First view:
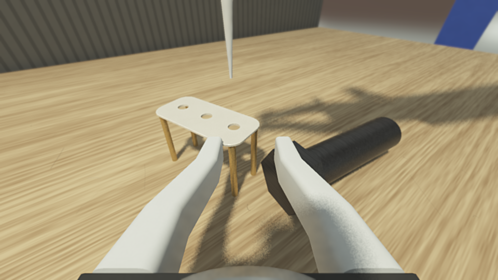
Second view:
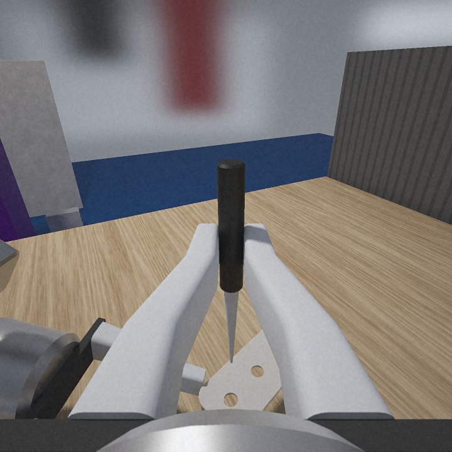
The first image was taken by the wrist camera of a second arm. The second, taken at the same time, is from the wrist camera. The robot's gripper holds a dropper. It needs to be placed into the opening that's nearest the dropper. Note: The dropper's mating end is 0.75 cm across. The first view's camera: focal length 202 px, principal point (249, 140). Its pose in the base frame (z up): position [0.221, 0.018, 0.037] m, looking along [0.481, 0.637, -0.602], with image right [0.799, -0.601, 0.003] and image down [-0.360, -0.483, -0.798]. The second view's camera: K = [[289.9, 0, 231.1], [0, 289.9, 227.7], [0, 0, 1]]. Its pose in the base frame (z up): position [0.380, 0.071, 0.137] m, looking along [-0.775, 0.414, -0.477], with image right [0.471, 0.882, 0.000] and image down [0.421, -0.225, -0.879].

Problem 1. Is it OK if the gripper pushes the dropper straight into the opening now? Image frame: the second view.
Yes. It's lined up and straight, so push it straight in.
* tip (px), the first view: (231, 78)
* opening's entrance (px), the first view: (233, 126)
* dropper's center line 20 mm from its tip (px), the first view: (229, 42)
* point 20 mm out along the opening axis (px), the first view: (232, 101)
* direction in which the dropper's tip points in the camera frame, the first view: [0.00, 0.80, 0.60]
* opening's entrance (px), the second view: (230, 399)
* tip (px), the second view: (231, 361)
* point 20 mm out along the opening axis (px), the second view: (230, 379)
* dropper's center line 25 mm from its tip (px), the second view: (231, 330)
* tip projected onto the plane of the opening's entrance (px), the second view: (231, 399)
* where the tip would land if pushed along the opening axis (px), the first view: (233, 126)
